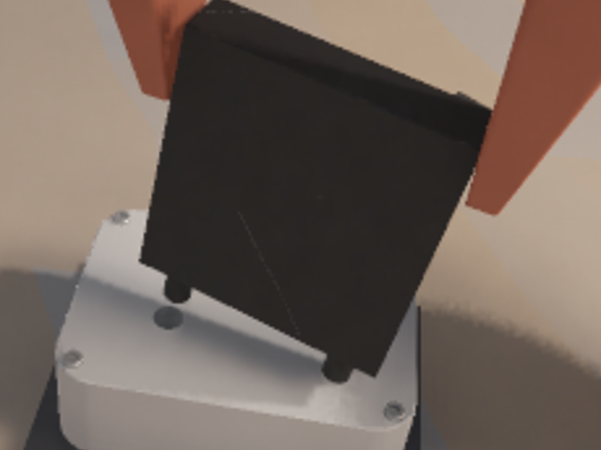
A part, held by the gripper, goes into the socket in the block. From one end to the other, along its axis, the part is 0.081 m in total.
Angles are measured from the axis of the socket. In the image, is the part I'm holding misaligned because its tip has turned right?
No
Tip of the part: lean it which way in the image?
Right
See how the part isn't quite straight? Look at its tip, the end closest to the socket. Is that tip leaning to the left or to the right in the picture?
Left
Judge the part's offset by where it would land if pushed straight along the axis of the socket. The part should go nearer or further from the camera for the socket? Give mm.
Further, 3 mm.
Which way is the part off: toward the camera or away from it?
Toward the camera, 3 mm.
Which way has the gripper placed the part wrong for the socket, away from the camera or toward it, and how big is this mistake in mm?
Toward the camera, 3 mm.
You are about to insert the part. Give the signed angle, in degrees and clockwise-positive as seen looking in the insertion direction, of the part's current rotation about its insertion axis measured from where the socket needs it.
+16°
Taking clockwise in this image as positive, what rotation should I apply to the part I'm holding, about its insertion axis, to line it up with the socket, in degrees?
-16°
